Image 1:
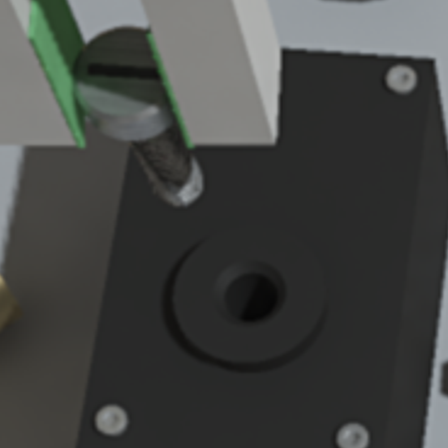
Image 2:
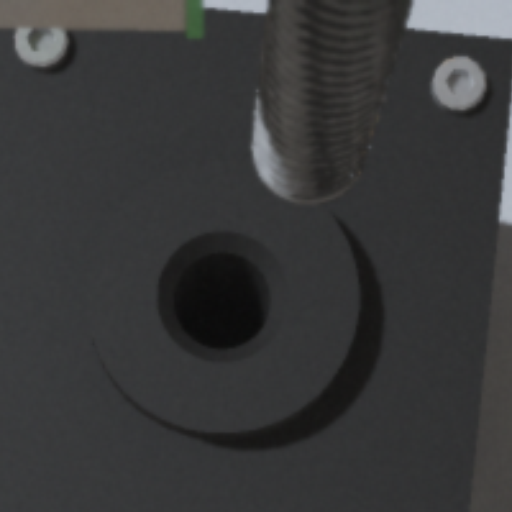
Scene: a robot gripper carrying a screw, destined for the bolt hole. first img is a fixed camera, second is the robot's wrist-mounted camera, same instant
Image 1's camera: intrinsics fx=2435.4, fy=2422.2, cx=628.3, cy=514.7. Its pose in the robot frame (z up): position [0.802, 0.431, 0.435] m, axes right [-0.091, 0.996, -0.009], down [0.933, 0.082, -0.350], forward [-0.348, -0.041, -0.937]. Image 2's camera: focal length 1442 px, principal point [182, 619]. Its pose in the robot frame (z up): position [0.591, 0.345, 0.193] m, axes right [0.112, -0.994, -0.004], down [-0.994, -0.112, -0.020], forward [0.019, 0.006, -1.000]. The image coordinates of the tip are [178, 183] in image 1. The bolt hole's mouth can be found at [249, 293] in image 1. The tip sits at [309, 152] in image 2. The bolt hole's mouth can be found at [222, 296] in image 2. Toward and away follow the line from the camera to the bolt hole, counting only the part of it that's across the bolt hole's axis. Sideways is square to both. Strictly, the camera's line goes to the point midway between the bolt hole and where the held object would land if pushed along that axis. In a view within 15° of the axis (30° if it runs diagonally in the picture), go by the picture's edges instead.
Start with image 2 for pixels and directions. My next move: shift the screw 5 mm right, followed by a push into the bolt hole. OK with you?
No. That move goes the wrong way. Tilt the screw's top 5° down in the image, pivoting on its tip. Shift the screw 5 mm left. Then push it straight in.
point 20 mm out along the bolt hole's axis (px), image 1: [230, 240]
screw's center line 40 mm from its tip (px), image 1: [125, 73]
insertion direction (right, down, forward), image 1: [0.01, 0.35, 0.94]
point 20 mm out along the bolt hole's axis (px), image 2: [228, 237]
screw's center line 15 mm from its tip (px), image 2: [331, 40]
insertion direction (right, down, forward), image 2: [0.00, 0.02, 1.00]
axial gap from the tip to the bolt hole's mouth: 40 mm
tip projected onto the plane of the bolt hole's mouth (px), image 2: [274, 295]
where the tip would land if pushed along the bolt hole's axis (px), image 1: [220, 294]
